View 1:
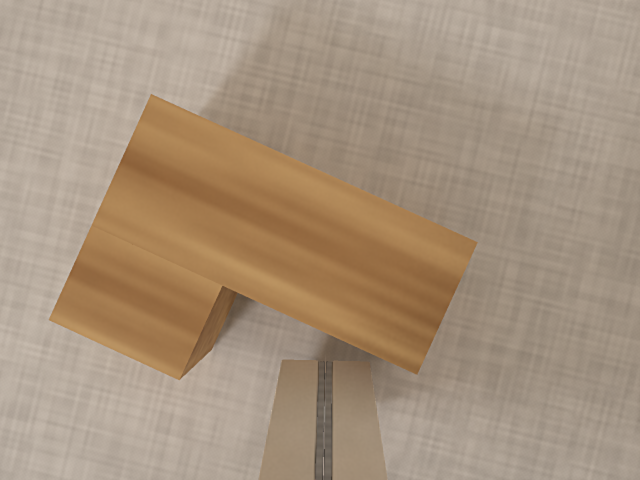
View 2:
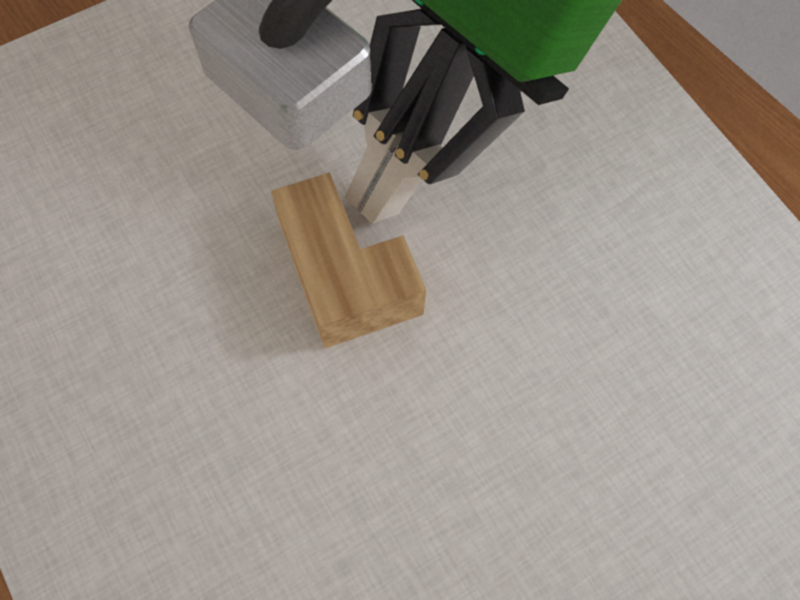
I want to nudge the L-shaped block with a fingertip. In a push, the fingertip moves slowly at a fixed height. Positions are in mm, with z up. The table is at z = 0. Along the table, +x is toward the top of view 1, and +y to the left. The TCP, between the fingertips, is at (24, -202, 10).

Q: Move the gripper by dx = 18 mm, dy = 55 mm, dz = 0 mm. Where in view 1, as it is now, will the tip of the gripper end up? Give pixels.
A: (96, 316)

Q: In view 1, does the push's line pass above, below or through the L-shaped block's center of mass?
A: Below it

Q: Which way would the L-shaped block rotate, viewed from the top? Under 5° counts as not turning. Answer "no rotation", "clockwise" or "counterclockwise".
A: clockwise
